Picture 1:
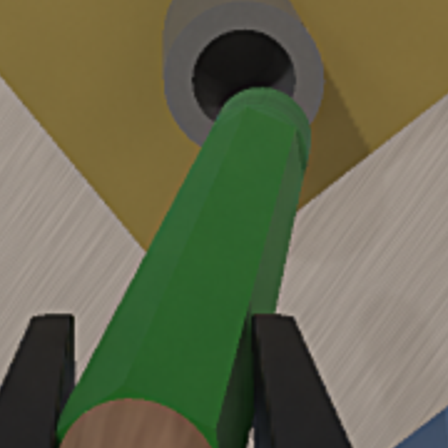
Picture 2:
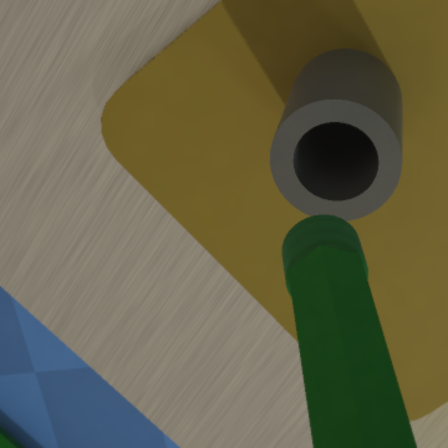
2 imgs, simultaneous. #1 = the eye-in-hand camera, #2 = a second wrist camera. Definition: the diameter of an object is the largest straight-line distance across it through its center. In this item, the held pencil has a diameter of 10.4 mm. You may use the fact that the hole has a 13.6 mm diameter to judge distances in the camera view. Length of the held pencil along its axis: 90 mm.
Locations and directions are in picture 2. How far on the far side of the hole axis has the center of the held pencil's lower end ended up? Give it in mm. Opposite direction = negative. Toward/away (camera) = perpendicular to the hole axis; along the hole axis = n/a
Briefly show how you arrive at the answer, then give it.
Picture 2: leading end at (320,246), hole at (336,162)
Picture 1: leading end at (263,133), hole at (243,80)
Let g be the gap along the axis, d the offset away from picture 2's camera, and s the offset to the right in picture 2
s ≈ -0.1 mm
In picture 2 it looks 11.4 mm out along the axis: 0.39 g + 0.92 d = 11.4
In picture 1 it looks 5.9 mm out along the axis: 0.26 g - 0.87 d - 0.43 s = 5.9
Solving: g = 26.5 mm, d = 1.2 mm
So: 1.2
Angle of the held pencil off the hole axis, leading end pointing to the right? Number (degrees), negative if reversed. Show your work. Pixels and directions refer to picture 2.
Leading end at (320,246)
30 mm back along its center line: (350,384)
If it were straight, that would be at (296,383)
The difference has a component of 54.2 px to the right
At about 9.76 px/mm, that's 54.2 / 9.76 = 5.6 mm
Its back end leans asin(5.6 / 30) = 11° that way, so its leading end points to the left
So: -11
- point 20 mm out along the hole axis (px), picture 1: (256,124)
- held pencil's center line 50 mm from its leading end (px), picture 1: (188,343)
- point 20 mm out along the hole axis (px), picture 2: (326,217)
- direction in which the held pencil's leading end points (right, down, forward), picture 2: [-0.19, -0.38, 0.90]
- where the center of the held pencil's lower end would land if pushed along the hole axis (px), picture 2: (334,168)
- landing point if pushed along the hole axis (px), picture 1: (245,72)
